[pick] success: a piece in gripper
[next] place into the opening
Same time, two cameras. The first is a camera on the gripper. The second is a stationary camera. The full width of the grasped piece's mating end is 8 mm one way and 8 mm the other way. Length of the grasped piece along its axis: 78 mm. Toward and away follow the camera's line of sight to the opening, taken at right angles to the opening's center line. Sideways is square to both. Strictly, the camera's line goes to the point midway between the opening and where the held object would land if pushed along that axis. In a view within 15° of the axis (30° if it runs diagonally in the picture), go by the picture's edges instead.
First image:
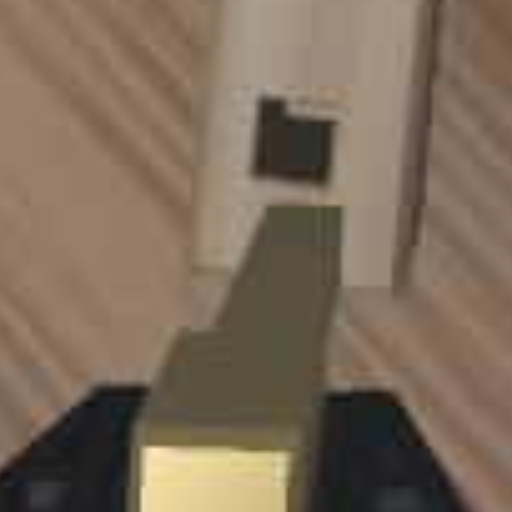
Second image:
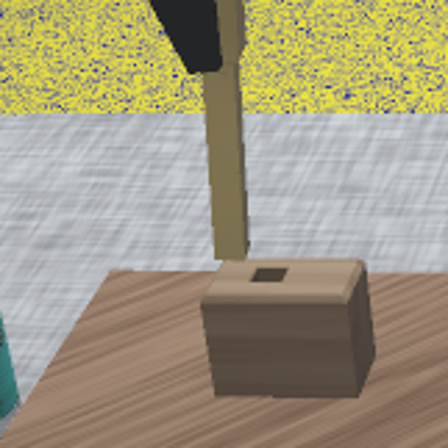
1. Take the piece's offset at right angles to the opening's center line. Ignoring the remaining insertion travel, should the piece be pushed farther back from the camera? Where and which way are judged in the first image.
No.

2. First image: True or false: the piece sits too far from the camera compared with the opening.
True

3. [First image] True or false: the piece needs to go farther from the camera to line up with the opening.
False

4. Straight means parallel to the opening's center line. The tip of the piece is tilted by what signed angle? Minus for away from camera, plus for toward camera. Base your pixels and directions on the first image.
-6°

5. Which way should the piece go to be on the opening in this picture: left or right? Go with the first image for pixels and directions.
left

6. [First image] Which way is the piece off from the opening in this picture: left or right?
right
